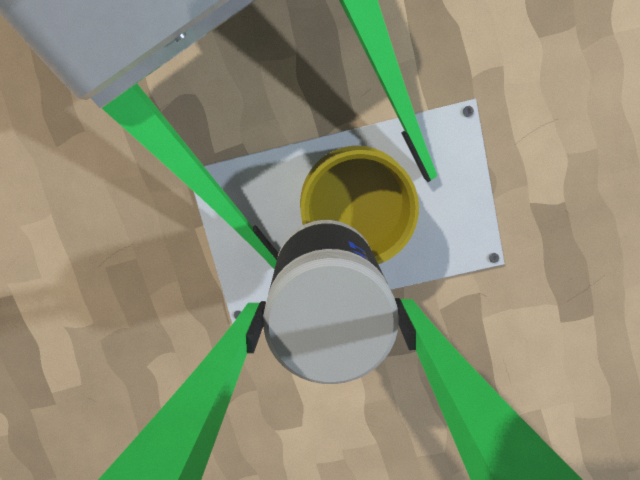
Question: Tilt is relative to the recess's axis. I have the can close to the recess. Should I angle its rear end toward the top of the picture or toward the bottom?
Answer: Top

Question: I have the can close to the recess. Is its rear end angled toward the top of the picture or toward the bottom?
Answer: Bottom

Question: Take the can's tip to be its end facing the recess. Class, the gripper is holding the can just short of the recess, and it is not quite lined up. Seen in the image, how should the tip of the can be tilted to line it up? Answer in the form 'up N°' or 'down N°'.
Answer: down 3°

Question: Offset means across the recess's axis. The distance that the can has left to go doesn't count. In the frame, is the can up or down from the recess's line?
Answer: It's down from the line in the frame.

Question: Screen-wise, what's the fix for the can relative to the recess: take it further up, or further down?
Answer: Take it further up on the screen.

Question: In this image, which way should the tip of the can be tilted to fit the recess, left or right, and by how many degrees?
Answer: Right, 2 degrees

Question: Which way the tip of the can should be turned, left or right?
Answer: It should be turned to the right.

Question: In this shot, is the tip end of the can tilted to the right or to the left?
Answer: It's tilted to the left.

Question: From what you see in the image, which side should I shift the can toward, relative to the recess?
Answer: The right

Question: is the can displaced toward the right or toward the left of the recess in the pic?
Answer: toward the left
